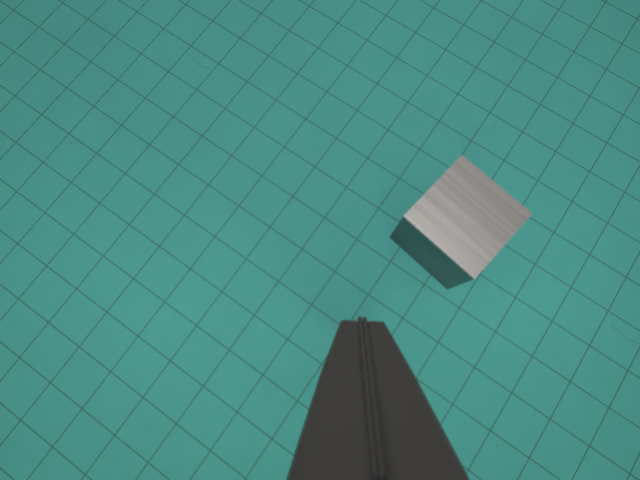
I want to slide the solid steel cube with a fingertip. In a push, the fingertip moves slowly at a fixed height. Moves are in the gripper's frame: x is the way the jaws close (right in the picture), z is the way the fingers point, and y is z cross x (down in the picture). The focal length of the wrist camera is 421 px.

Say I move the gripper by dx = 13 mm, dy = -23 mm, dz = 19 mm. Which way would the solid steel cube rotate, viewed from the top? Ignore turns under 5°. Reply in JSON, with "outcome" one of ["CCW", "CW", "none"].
{"outcome": "CW"}

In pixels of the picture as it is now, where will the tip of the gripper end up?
(409, 230)

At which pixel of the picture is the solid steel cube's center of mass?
(454, 226)

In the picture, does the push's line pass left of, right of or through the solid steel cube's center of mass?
Left of it

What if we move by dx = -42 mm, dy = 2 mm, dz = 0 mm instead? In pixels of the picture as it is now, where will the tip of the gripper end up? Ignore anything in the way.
(198, 341)

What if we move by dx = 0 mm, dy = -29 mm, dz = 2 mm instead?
(368, 237)
